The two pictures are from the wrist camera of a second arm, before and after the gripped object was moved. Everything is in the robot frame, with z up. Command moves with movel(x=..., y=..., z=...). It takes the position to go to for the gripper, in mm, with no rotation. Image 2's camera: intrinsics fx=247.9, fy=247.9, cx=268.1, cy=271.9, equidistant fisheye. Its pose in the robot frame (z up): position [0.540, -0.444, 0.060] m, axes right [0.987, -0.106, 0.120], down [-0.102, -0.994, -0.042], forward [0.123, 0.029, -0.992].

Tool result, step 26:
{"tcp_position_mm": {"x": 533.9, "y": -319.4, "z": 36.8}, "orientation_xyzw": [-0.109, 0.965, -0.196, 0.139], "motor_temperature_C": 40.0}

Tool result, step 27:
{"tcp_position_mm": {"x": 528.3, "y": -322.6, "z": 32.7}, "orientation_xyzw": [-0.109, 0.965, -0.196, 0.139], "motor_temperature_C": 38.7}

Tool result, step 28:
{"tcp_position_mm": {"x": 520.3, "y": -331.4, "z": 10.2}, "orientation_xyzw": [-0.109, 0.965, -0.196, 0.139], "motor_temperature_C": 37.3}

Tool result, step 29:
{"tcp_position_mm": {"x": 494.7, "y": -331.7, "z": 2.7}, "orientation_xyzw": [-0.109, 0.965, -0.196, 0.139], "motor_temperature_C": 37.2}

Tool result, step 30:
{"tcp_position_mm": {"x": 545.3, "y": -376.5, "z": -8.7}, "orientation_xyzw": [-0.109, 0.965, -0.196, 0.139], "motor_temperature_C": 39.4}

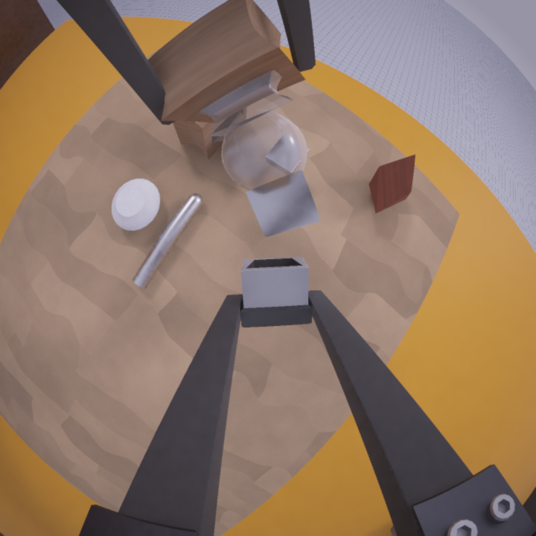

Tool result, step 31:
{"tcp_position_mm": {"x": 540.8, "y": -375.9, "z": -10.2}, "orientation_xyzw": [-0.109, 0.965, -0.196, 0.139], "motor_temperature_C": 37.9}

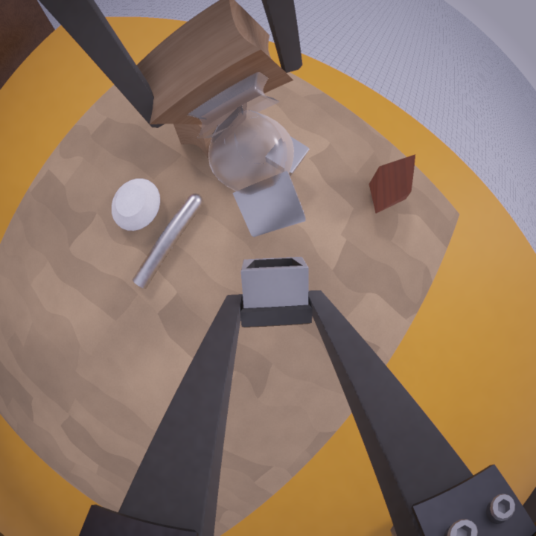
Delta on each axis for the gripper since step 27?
{"x": 12.5, "y": -53.3, "z": -42.9}
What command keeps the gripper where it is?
movel(x=540.8, y=-375.9, z=-10.2)
